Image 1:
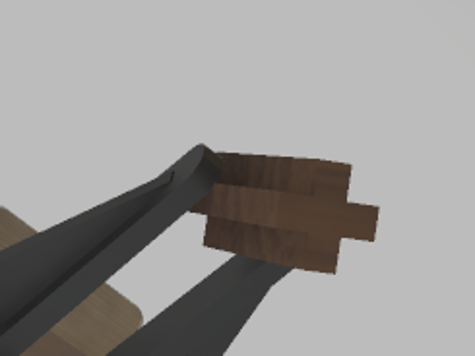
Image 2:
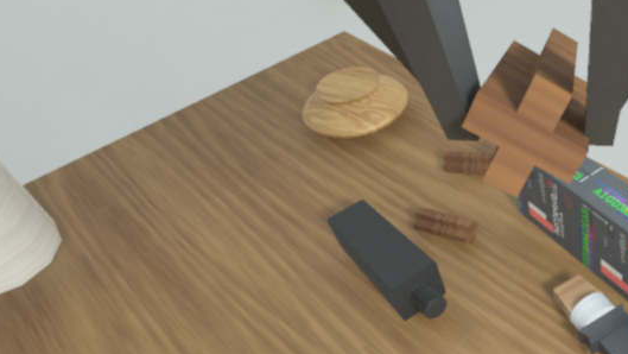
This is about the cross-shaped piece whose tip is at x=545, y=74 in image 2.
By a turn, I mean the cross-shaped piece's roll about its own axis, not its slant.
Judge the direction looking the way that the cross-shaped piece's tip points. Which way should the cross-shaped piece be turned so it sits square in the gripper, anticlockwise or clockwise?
Anticlockwise

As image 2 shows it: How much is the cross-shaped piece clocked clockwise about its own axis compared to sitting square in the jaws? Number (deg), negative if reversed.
27.1
